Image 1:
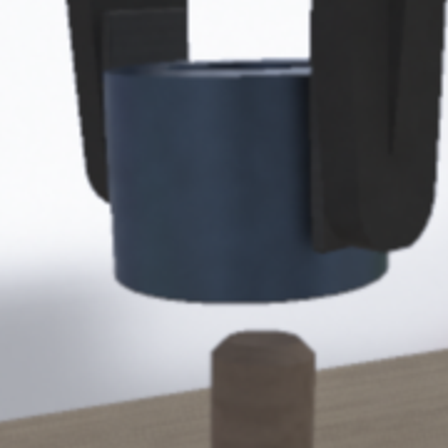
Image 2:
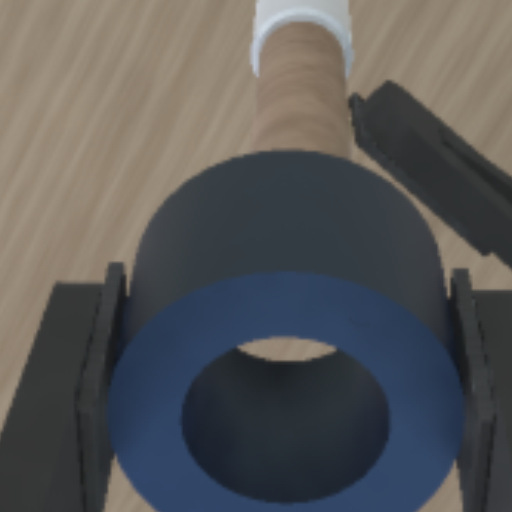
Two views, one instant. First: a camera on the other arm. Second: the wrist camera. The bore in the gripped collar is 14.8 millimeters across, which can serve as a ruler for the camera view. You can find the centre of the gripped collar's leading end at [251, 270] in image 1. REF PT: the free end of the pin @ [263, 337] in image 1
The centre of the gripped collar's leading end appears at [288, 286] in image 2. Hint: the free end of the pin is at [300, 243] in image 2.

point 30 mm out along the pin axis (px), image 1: [269, 11]
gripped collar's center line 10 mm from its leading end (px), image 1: [248, 162]
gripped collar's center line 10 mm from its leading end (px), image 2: [286, 355]
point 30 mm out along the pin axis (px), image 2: [298, 439]
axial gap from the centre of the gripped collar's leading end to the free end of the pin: 0.006 m
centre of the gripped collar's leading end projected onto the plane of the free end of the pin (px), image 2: [289, 252]
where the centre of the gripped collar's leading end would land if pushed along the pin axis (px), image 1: [250, 337]
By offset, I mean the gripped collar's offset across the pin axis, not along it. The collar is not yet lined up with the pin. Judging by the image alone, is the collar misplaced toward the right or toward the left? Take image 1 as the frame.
Toward the left
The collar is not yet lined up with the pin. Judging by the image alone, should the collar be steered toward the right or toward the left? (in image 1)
Toward the right
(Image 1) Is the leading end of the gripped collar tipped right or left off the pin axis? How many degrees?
2 deg right
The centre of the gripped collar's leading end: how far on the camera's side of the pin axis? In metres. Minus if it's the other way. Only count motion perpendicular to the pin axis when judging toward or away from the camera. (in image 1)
0.000
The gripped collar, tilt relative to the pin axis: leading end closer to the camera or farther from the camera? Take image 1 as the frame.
farther
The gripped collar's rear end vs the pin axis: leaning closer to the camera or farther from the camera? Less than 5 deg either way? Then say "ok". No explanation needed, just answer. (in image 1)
ok
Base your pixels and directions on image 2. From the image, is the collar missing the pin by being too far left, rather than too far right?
Yes
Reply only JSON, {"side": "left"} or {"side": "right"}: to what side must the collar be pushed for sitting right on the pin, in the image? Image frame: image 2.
{"side": "right"}
